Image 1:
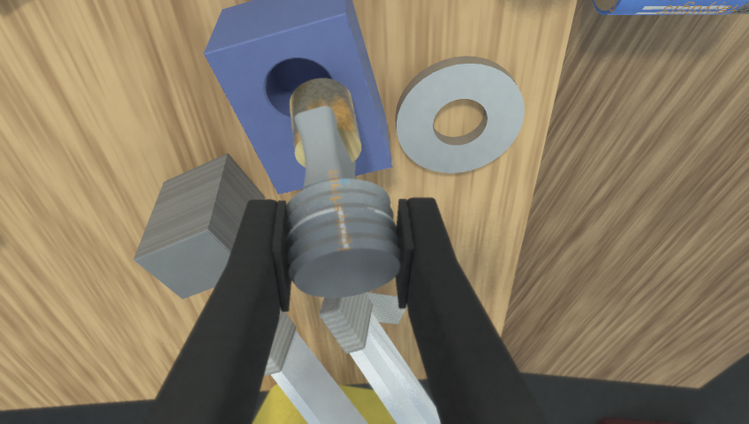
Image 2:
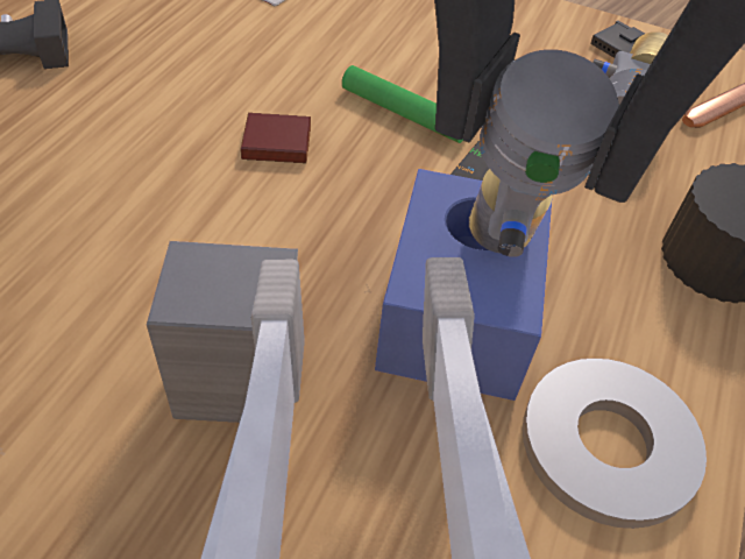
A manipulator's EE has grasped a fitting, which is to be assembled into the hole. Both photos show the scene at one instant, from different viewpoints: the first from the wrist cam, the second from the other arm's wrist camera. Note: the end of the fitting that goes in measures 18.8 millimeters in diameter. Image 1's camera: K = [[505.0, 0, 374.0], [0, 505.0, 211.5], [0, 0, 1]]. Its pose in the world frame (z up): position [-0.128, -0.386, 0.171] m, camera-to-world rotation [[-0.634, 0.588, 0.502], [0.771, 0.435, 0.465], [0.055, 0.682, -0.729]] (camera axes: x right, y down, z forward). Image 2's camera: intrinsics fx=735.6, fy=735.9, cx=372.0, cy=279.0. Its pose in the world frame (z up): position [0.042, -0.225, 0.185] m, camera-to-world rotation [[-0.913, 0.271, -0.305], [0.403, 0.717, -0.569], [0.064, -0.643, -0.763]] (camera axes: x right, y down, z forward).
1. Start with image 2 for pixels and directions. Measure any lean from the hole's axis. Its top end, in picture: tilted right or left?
right
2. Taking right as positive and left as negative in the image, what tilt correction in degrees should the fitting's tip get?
4°
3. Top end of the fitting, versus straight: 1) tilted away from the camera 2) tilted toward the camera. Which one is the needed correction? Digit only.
1
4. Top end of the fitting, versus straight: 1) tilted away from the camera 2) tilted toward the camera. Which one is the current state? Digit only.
2
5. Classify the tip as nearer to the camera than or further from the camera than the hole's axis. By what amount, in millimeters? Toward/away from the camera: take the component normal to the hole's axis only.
3 mm nearer
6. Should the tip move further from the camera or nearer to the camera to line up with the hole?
further
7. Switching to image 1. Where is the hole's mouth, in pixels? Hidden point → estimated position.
(300, 91)
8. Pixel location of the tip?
(320, 100)
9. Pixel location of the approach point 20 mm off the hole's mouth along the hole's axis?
(296, 128)
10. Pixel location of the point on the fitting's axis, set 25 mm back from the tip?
(330, 165)
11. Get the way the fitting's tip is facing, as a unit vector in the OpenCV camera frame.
[-0.17, -0.83, 0.53]
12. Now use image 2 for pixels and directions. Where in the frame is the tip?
(501, 225)
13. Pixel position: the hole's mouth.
(481, 222)
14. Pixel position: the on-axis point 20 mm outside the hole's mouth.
(494, 171)
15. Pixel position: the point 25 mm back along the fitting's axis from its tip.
(521, 179)
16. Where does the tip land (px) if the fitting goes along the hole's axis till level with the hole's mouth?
(498, 233)
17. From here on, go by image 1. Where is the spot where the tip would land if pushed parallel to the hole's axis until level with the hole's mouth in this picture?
(320, 95)
